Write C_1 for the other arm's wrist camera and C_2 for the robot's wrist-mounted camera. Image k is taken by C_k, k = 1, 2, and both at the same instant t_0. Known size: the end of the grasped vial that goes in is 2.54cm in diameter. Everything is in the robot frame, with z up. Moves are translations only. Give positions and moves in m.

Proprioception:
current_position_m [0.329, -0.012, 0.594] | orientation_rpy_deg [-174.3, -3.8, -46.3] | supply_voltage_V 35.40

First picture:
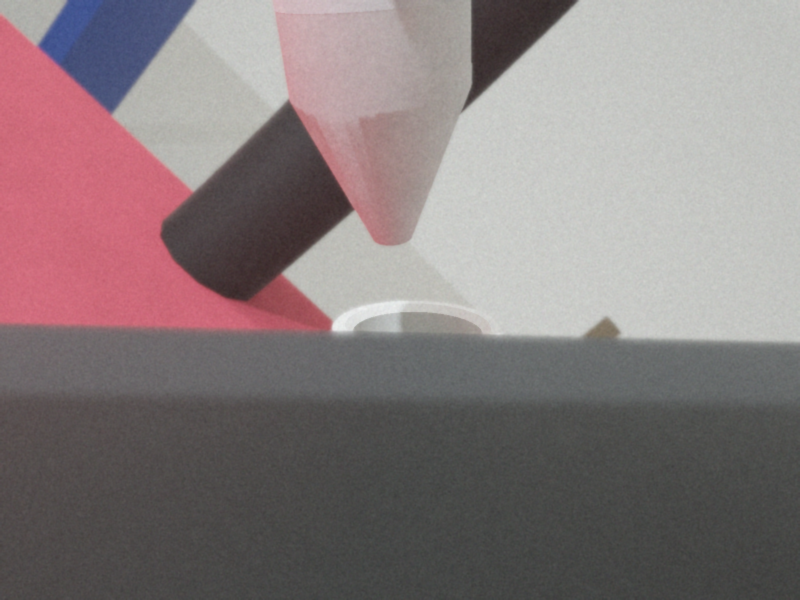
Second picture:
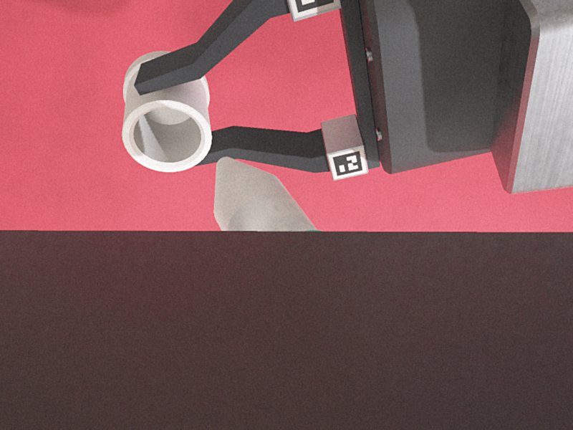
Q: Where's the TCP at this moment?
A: [0.329, -0.012, 0.594]
